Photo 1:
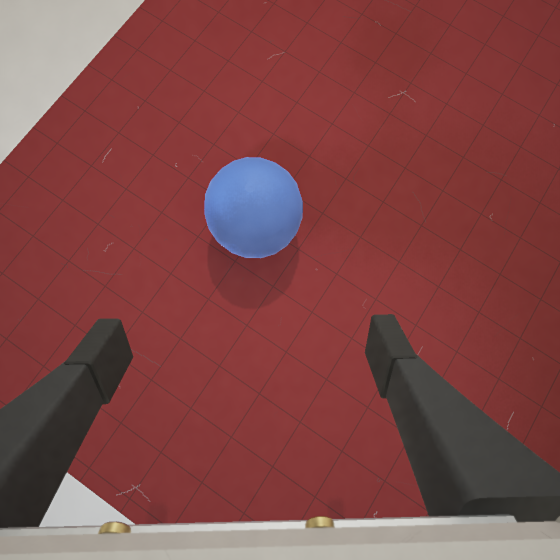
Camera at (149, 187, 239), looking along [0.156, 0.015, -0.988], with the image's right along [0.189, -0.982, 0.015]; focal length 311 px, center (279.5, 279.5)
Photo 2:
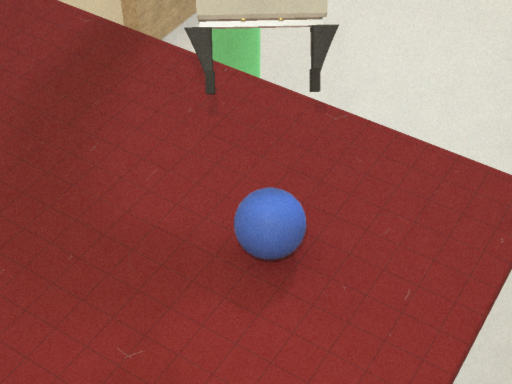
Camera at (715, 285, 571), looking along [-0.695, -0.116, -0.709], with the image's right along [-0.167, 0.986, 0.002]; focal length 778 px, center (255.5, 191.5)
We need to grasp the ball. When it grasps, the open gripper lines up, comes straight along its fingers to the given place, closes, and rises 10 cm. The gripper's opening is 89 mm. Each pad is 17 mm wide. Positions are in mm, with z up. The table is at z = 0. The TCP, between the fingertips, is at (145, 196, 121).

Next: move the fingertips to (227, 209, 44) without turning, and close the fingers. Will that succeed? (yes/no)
yes

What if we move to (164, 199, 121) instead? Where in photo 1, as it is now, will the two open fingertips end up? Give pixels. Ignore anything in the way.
(133, 287) and (367, 284)

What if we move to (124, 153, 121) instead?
(230, 420) and (476, 415)

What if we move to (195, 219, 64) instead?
(159, 242) and (312, 240)

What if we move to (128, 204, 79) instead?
(143, 367) and (322, 364)
